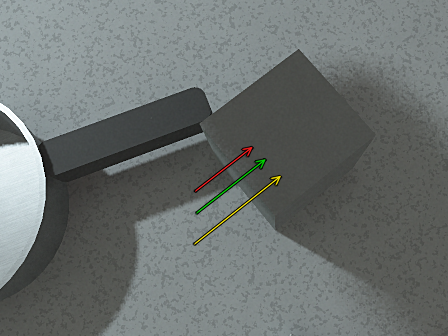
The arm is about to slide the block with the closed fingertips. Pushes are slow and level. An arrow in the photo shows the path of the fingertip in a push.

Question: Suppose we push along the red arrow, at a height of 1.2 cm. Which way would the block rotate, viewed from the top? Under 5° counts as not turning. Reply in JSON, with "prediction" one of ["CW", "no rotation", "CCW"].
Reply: {"prediction": "CW"}

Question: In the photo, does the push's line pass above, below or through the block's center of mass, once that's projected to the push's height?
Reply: Above it

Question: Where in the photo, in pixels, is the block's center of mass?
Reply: (285, 149)

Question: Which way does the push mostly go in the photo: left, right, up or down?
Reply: right
